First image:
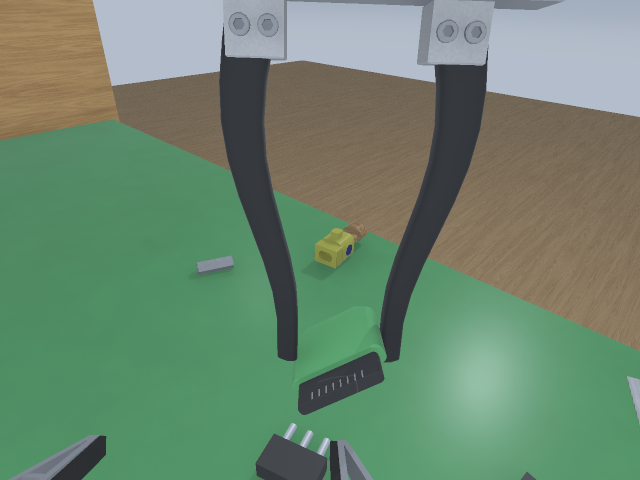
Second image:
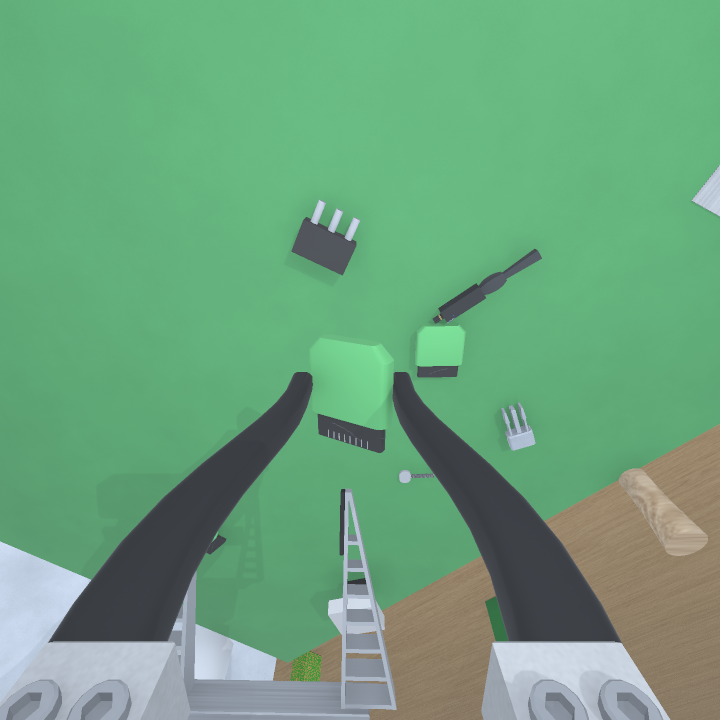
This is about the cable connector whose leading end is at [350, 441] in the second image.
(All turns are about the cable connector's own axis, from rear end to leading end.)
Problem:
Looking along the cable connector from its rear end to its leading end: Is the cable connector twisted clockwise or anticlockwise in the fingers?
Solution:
Clockwise
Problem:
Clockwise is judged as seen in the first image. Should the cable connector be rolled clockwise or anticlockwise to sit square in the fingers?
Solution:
Clockwise
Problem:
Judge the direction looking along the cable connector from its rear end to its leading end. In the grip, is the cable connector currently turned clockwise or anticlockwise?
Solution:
Clockwise
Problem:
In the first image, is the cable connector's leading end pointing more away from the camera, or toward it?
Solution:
Toward
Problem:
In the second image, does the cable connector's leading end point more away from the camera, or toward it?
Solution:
Away
